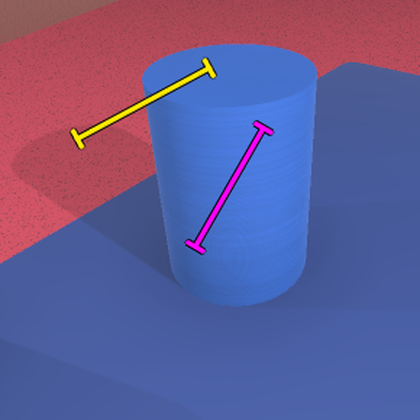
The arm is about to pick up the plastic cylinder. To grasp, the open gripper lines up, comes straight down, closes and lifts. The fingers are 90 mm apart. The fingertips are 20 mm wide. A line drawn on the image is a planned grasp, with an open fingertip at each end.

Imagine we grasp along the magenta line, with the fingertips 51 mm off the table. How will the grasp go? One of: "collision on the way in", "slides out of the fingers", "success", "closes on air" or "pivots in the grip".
success
